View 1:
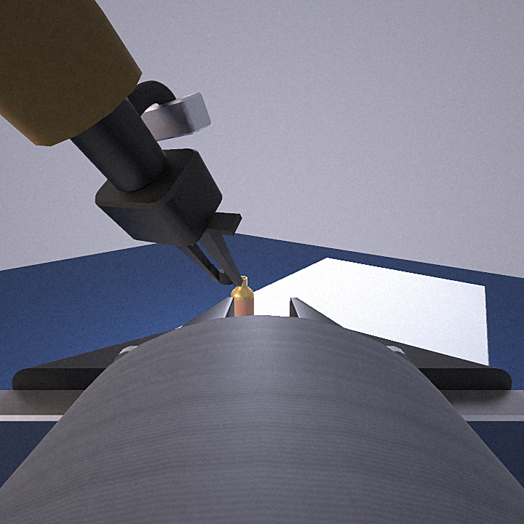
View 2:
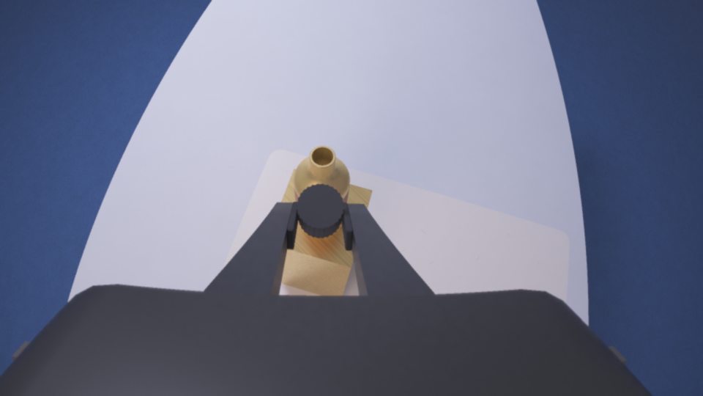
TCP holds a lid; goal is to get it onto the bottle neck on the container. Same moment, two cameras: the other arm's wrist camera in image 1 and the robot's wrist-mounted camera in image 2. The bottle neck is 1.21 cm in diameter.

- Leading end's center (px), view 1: (227, 281)
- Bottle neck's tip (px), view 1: (242, 277)
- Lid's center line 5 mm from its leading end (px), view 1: (227, 277)
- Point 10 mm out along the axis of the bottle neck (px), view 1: (242, 270)
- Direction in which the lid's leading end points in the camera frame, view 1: [0.02, 0.94, 0.34]
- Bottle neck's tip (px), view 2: (322, 156)
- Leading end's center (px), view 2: (320, 217)
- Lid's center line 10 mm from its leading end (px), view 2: (320, 209)
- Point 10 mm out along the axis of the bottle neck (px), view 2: (322, 144)
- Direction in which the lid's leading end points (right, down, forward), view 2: [-0.09, 0.36, 0.93]
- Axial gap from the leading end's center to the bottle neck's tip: 4.8 mm
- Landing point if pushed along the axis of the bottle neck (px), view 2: (319, 221)
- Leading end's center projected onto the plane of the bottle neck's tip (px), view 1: (227, 285)
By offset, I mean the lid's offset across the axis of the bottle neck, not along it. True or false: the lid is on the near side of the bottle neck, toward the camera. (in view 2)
True
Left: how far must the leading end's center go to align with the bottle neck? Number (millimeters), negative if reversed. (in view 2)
-0.4
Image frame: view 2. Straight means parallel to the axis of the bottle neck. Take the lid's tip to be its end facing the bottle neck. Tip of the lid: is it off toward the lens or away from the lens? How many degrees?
Away from the lens, 5°
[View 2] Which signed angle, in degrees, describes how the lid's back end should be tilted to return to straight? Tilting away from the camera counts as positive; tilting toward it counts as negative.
+5°
